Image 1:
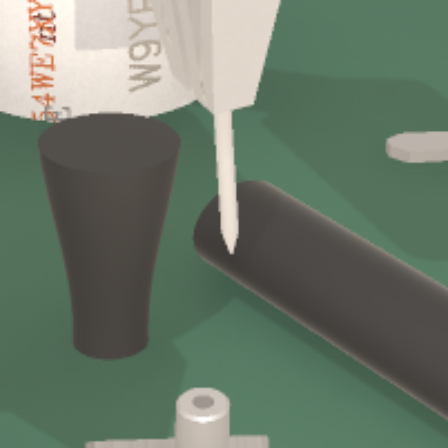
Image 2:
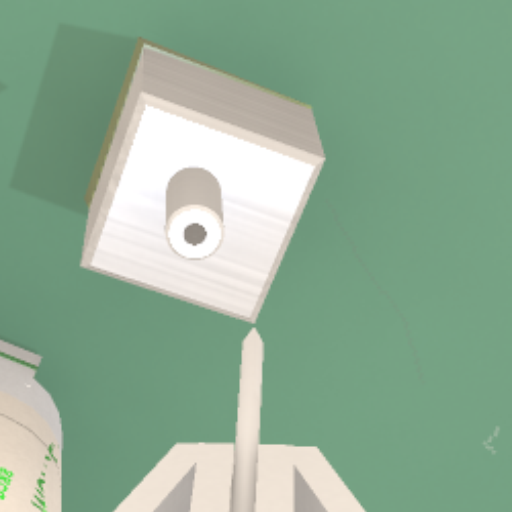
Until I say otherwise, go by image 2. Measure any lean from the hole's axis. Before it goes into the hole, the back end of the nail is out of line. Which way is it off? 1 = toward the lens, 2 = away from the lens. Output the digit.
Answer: 2

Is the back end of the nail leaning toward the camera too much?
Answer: No

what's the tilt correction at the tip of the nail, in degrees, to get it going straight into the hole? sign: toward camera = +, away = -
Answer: -3°

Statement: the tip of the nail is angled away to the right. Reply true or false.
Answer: true

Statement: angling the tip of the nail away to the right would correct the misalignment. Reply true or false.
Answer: false

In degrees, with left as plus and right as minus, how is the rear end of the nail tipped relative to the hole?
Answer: +5°

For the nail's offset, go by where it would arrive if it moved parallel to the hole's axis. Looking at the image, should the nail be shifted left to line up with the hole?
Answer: Yes
